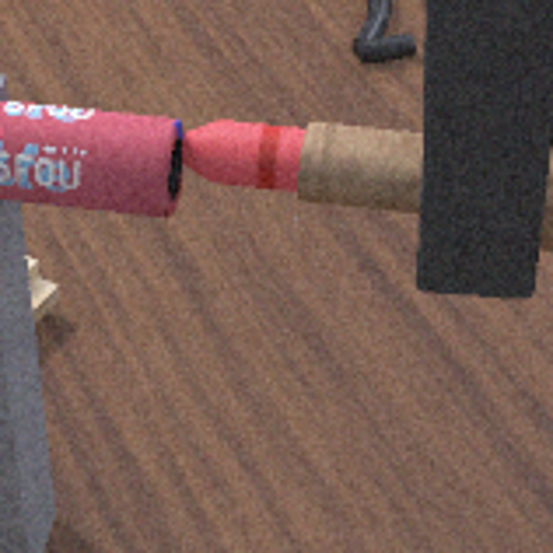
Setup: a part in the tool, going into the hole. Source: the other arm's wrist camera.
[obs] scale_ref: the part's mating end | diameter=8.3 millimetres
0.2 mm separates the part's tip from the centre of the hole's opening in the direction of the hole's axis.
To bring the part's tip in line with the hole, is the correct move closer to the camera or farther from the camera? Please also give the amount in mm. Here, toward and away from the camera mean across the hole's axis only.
Unclear from this view: somewhere between 7 mm closer and 3 mm farther. A closer look or another angle would help.
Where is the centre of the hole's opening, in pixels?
[175, 169]
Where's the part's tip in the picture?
[184, 148]
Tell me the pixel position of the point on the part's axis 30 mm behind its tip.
[412, 172]
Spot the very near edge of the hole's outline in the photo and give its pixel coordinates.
[169, 168]
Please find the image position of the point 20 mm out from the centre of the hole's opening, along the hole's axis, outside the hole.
[329, 185]
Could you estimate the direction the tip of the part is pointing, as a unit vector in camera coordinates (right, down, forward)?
[-0.99, -0.11, 0.11]
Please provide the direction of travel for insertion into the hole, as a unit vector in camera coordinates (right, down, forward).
[-0.99, -0.11, 0.11]
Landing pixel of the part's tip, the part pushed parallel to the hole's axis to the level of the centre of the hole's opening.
[183, 148]
